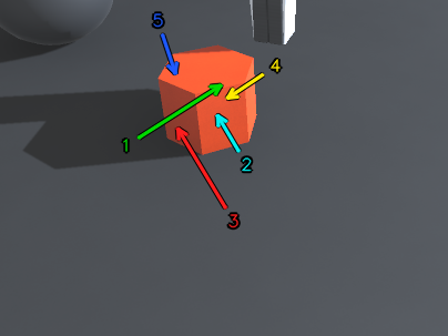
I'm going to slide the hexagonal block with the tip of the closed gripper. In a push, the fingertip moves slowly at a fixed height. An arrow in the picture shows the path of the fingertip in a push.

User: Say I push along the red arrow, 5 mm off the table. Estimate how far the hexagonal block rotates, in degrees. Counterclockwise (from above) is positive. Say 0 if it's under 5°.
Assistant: -40
